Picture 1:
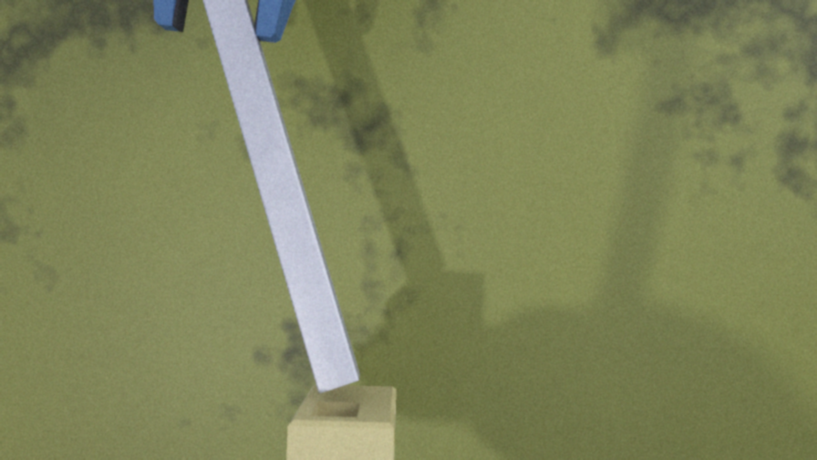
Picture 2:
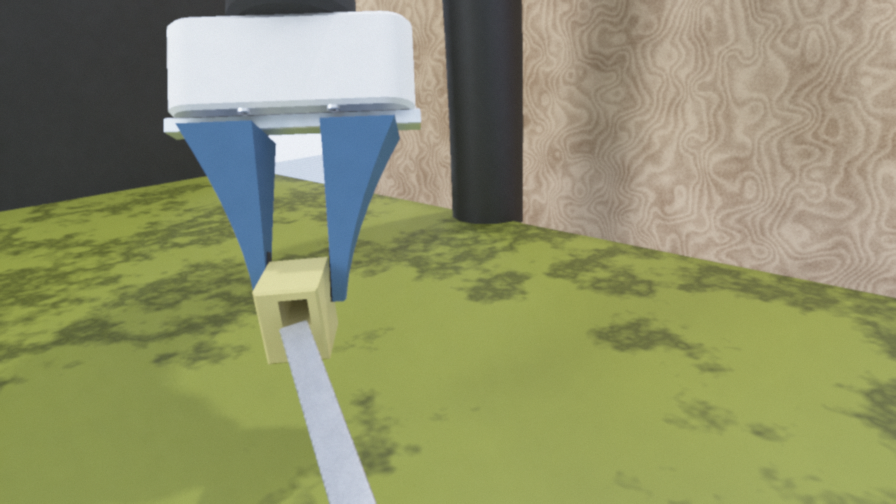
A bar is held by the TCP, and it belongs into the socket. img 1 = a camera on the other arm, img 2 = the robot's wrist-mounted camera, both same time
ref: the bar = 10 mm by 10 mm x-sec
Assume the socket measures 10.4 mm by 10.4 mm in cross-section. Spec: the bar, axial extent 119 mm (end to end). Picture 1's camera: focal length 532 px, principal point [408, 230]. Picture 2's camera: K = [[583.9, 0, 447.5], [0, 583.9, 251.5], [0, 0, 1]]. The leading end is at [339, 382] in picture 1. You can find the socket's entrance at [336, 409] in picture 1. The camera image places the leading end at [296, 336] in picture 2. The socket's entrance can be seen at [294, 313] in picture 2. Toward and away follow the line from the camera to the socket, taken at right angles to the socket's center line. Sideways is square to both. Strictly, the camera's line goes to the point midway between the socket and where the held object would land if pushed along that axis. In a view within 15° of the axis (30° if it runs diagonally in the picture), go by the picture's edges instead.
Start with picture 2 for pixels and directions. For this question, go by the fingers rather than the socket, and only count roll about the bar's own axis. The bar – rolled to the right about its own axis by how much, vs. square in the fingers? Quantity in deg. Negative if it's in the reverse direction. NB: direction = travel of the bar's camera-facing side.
-10
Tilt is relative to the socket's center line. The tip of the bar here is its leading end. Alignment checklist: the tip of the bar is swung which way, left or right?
left
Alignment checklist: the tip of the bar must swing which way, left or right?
right
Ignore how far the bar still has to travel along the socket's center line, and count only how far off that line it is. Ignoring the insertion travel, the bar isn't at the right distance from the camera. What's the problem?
It's too far from the camera.
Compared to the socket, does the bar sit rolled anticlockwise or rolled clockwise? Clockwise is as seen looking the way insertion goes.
anticlockwise
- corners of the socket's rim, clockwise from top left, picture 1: [317, 401], [360, 402], [357, 417], [310, 416]
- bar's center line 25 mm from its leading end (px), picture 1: [310, 284]
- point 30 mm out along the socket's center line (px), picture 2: [277, 359]
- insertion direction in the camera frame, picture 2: [-0.06, -0.38, 0.92]
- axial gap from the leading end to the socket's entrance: 4.2 mm
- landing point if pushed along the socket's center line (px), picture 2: [298, 330]
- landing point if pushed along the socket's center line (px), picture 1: [339, 399]
